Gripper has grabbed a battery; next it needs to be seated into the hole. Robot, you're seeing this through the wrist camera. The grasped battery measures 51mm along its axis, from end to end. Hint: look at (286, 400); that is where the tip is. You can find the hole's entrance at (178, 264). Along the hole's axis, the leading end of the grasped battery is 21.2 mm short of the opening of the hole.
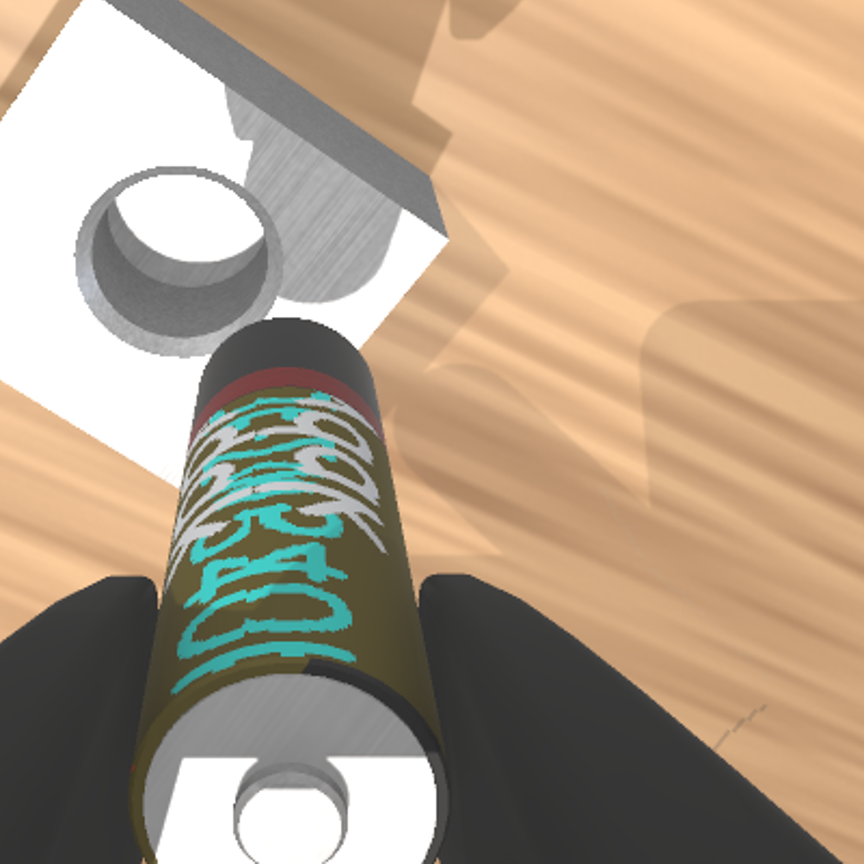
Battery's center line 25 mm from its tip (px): (287, 545)
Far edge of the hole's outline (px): (172, 344)
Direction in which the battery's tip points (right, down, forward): [0.01, -0.22, 0.98]
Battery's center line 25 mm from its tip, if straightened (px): (287, 594)
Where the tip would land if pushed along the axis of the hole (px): (286, 292)

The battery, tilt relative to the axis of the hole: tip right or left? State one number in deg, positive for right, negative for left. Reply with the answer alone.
1

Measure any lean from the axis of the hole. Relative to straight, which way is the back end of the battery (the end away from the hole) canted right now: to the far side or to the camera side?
Camera side

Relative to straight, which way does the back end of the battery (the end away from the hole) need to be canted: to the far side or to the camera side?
Far side

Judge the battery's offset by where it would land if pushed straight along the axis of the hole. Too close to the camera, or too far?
Too far.

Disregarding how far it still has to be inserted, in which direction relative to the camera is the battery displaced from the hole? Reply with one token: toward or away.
away
